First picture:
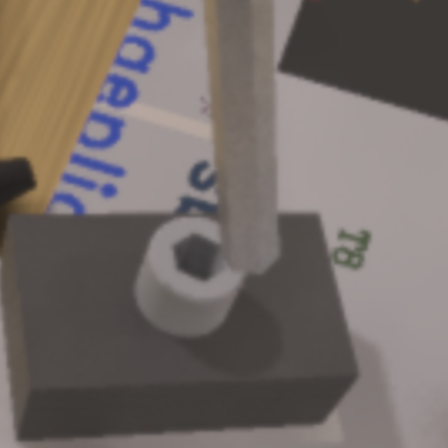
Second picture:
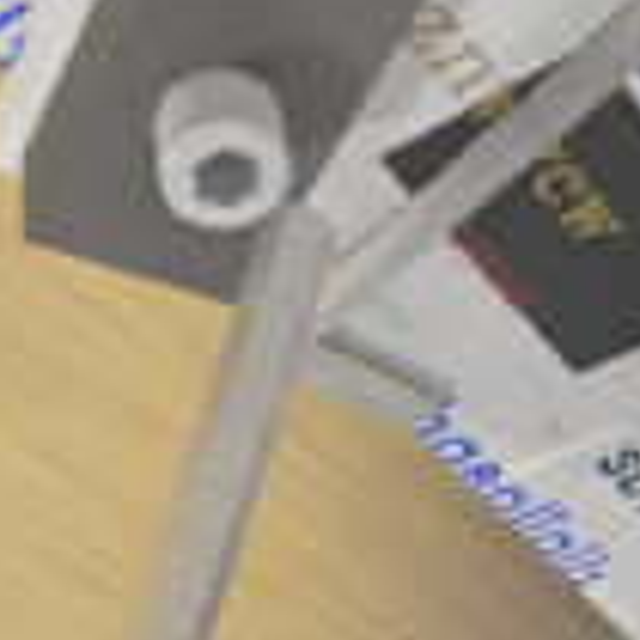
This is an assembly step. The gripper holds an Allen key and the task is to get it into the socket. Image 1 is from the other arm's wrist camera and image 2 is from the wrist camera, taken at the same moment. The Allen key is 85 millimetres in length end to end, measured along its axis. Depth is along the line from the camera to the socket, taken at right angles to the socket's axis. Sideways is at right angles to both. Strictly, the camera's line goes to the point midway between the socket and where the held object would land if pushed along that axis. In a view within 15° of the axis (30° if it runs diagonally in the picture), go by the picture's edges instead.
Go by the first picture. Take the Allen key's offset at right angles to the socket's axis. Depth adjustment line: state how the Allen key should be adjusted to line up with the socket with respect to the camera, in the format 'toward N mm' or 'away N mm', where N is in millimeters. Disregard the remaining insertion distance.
away 3 mm
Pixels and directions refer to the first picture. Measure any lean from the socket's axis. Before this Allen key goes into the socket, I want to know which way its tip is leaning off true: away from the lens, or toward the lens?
Toward the lens
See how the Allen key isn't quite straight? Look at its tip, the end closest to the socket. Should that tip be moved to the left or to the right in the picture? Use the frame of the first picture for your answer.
Left
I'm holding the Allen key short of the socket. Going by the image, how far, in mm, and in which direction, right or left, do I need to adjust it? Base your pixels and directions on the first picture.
6 mm, left
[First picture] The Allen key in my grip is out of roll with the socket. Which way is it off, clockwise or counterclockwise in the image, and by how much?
Counterclockwise, by 11°.
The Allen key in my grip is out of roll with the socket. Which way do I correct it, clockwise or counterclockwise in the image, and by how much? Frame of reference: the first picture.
Clockwise, by 11°.
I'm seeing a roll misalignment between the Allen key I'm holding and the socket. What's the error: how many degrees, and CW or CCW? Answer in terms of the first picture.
11° CCW
